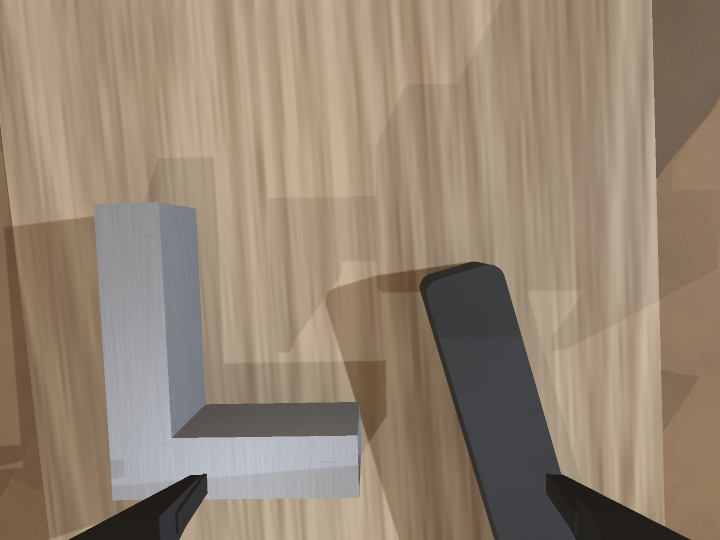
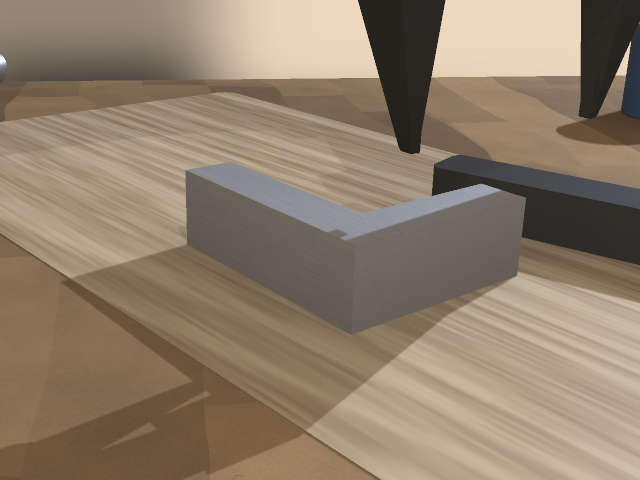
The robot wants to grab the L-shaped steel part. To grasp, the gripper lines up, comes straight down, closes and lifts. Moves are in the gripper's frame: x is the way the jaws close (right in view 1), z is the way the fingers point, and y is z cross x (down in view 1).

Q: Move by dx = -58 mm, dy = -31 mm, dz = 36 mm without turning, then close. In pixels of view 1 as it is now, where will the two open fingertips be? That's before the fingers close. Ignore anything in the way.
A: (69, 333) and (323, 330)

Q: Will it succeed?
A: Yes
